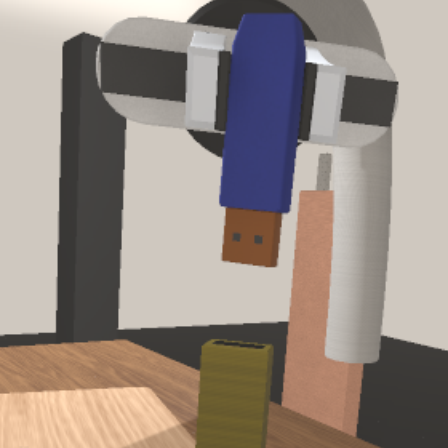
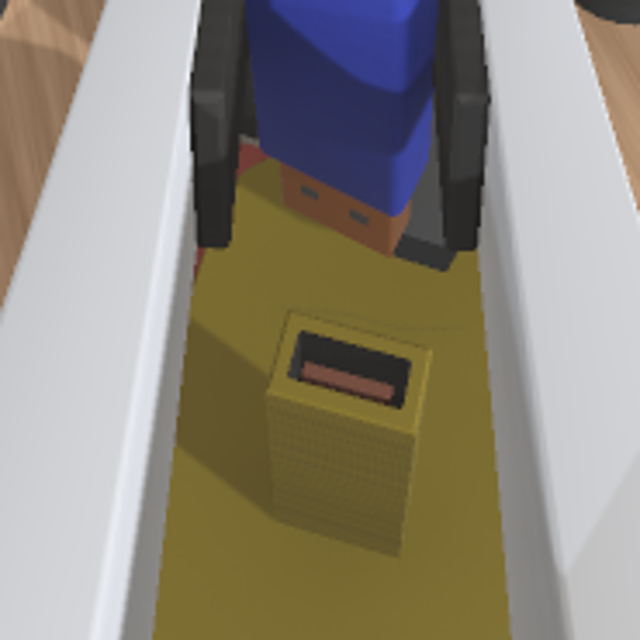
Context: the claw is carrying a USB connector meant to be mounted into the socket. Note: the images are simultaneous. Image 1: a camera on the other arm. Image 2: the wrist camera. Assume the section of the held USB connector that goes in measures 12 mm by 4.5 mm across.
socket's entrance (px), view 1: (238, 344)
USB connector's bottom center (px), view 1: (249, 264)
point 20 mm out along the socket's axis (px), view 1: (244, 262)
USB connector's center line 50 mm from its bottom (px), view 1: (271, 28)
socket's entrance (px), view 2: (349, 369)
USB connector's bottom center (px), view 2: (345, 211)
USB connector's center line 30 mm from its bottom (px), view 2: (341, 48)
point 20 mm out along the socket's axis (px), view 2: (352, 292)
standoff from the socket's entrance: 20.1 mm
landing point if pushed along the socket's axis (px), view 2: (343, 293)
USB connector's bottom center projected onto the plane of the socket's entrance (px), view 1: (242, 351)

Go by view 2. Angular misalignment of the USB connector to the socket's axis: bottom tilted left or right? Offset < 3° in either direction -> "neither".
neither

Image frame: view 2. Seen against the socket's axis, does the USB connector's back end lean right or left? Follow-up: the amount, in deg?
left, 1°

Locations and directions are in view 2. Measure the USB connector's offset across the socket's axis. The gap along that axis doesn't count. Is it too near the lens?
No

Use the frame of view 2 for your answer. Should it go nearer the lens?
Yes

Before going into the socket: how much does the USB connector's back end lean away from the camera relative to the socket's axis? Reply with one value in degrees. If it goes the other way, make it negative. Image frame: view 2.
1

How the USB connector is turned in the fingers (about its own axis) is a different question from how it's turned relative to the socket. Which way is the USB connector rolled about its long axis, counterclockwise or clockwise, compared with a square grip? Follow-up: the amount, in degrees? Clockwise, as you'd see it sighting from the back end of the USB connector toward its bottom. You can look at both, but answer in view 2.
clockwise, 27°

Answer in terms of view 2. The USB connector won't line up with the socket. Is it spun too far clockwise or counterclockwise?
It's spun 13° too far clockwise.
